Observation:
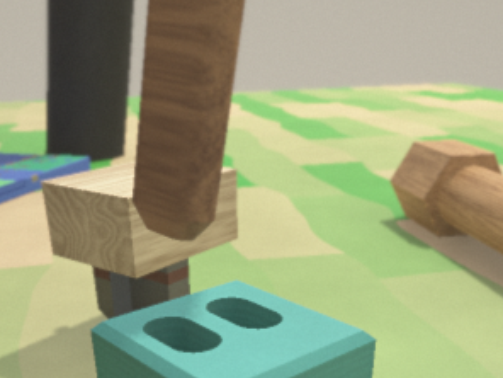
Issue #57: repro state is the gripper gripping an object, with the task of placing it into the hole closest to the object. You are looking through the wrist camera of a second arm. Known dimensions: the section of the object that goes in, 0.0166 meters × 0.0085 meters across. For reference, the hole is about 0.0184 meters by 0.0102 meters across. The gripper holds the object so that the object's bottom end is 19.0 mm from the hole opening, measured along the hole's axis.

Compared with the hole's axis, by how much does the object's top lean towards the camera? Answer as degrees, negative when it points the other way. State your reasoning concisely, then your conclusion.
If it were straight, the object would be seen about 74° from end-on
It's seen about 76° from end-on
Its top leans 76 - 74 = 2° farther from the camera, so its leading end points closer to the camera
Final answer: -2
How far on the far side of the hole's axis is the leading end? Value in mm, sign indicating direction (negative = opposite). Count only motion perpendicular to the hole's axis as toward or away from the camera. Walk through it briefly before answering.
Leading end at (170, 233), hole at (181, 333)
Gap along the axis ≈ 19.0 mm
Pushed straight in, it lands at (177, 333)
Its miss has a component of 0.9 px farther from the camera
Scale that way ≈ 2.21 px/mm
Offset = 0.9 / 2.21 = 0.4 mm
Final answer: 0.4
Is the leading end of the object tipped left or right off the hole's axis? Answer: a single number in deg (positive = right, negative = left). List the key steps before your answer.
Leading end at (170, 233)
30 mm back along its center line: (191, 37)
If it were straight, that would be at (157, 34)
The difference has a component of 34.3 px right
At about 6.62 px/mm, that's 34.3 / 6.62 = 5.2 mm
Its top leans asin(5.2 / 30) = 10° that way, so its leading end points left
Final answer: -10
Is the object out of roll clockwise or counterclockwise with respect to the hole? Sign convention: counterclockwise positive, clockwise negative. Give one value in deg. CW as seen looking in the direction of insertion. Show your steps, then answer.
Across its leading end, its midline runs from (150, 225) to (190, 240)
Matched to the hole, that would run from (154, 225) to (187, 241)
So it's rolled about 9° counterclockwise
Final answer: 9
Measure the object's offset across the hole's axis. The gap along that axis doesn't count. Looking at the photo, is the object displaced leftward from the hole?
Yes
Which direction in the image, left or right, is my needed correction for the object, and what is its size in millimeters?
Right, 0.8 mm
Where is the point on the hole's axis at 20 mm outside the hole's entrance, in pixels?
(175, 227)
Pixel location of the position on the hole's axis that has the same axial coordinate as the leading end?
(175, 233)
